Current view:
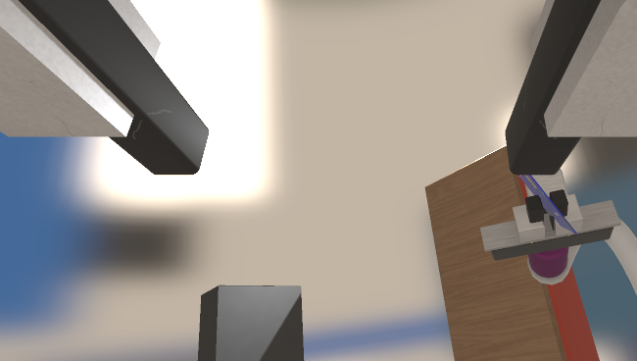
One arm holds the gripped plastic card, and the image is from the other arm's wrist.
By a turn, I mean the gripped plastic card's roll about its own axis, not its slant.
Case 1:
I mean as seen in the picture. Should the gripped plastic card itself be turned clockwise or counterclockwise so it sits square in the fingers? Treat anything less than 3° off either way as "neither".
Clockwise
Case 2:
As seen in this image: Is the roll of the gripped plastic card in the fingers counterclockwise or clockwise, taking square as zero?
Counterclockwise
